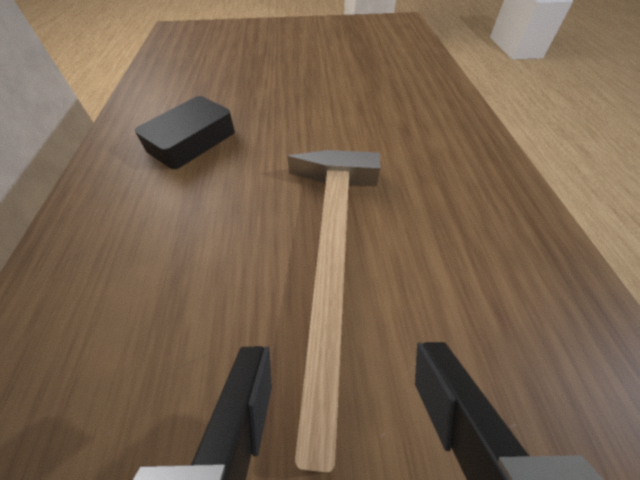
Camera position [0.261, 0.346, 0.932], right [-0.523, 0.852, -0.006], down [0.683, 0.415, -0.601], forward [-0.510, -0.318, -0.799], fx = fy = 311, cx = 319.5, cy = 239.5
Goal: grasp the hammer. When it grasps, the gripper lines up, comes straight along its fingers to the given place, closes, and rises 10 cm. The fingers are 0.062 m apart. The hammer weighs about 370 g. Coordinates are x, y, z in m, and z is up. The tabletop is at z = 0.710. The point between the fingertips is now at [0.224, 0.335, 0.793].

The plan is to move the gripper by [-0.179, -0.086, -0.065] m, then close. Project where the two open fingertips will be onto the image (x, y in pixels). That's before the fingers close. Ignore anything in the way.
[319, 173] and [383, 172]

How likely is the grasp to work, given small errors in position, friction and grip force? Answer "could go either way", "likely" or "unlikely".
could go either way

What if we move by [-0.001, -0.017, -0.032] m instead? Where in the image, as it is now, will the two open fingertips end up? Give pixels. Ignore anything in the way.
[254, 364] and [371, 361]

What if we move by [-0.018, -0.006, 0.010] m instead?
[280, 316] and [421, 313]

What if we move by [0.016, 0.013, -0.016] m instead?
[276, 427] and [420, 423]

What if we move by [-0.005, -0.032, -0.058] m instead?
[246, 357] and [346, 355]

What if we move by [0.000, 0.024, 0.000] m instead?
[318, 398] and [470, 394]

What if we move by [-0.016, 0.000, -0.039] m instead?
[297, 360] and [409, 358]

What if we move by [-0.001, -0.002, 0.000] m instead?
[269, 363] and [412, 360]

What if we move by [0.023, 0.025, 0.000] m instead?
[286, 459] and [455, 455]
